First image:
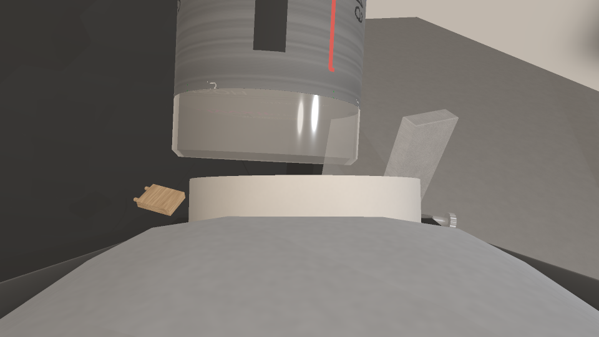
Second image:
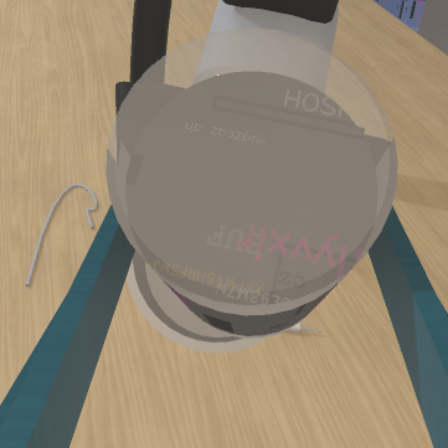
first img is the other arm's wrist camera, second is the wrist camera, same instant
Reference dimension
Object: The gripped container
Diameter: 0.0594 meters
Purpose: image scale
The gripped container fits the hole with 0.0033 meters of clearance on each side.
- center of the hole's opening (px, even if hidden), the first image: (304, 180)
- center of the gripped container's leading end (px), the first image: (266, 160)
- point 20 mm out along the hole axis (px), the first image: (304, 121)
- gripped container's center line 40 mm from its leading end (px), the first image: (272, 39)
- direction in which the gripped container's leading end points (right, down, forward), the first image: [-0.05, 1.00, 0.03]
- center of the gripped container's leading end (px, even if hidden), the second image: (251, 254)
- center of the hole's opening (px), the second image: (218, 251)
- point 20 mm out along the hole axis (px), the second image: (217, 247)
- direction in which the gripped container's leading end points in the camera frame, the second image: [0.02, 0.39, 0.92]
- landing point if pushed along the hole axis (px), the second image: (250, 255)
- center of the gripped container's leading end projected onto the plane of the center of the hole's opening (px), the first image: (266, 180)

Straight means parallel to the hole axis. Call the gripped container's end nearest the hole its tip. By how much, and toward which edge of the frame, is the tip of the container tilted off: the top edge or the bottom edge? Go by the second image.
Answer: 6° toward the bottom edge

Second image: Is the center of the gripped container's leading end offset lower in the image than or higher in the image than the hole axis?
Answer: lower

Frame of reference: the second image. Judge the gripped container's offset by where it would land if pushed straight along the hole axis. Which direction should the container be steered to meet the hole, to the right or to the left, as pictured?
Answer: It should be steered to the left.

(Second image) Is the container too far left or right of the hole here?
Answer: right

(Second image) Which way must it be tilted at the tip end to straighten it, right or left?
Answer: left

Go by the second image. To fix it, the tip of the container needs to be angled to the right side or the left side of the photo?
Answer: It needs to be angled to the left side.

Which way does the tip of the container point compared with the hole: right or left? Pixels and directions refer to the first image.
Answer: Left

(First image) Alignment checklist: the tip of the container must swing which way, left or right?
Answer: right
